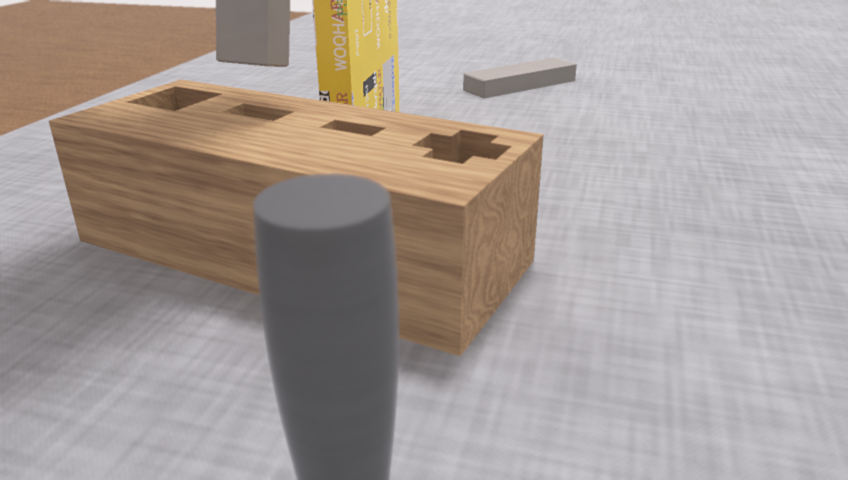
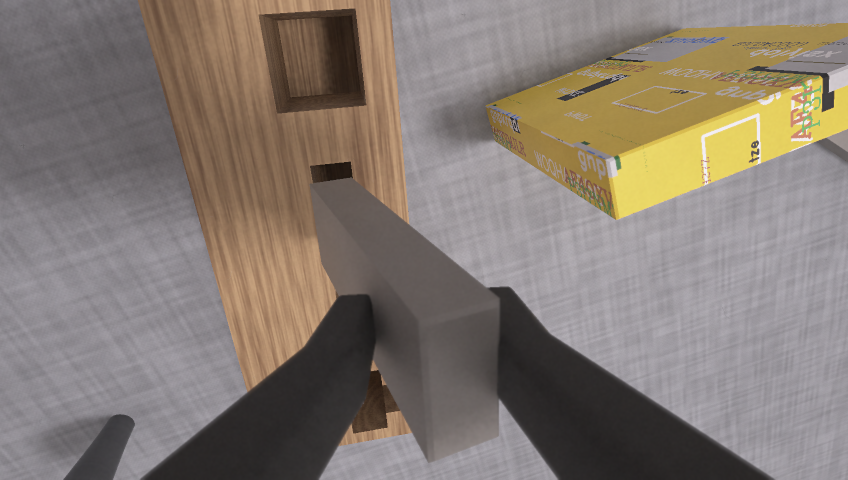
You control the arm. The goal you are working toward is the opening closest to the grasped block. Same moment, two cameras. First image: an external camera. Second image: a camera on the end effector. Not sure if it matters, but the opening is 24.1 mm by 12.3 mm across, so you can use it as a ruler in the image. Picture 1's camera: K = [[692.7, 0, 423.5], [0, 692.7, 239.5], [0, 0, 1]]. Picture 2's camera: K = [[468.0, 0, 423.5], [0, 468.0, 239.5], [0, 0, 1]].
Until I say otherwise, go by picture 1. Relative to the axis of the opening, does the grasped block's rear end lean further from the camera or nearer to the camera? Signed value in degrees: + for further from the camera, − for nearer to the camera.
11
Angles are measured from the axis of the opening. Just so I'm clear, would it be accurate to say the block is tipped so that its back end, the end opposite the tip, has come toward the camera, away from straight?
No
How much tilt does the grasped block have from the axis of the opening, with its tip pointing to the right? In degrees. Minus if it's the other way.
-7
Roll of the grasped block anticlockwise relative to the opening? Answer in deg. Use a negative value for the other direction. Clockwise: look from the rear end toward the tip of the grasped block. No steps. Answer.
-1
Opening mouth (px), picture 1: (258, 111)
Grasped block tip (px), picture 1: (252, 64)
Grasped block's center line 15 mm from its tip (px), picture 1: (252, 20)
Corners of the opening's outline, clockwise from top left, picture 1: (221, 112), (243, 103), (295, 111), (273, 121)
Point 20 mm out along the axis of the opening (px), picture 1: (251, 56)
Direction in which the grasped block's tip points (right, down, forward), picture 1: [-0.07, 0.96, 0.25]
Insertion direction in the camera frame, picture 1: [0.01, 0.89, 0.46]
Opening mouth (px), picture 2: (336, 201)
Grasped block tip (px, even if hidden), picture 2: (335, 220)
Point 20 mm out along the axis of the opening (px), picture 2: (335, 223)
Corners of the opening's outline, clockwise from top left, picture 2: (309, 165), (350, 161), (360, 234), (322, 238)
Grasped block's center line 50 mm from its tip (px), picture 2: (394, 296)
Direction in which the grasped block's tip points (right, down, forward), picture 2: [-0.38, -0.32, 0.87]
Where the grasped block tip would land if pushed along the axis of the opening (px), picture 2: (336, 201)
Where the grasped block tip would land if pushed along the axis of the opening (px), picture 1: (258, 111)
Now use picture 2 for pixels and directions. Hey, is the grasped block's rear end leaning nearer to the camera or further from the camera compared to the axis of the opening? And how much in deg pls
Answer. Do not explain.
Nearer, 4°
